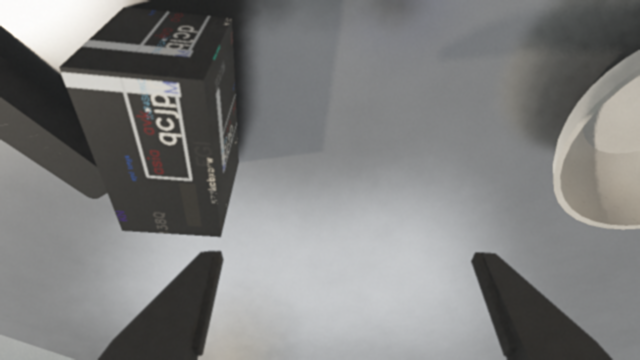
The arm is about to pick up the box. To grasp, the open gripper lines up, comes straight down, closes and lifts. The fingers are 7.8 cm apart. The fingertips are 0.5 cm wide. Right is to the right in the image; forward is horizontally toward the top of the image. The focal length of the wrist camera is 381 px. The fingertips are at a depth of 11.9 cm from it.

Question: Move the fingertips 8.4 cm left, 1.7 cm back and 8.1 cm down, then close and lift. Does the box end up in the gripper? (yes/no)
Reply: yes

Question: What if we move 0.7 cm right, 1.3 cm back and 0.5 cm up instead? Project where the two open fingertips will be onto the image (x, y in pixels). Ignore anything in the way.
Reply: (250, 290) and (489, 291)

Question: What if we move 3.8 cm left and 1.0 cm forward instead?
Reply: (88, 234) and (354, 235)
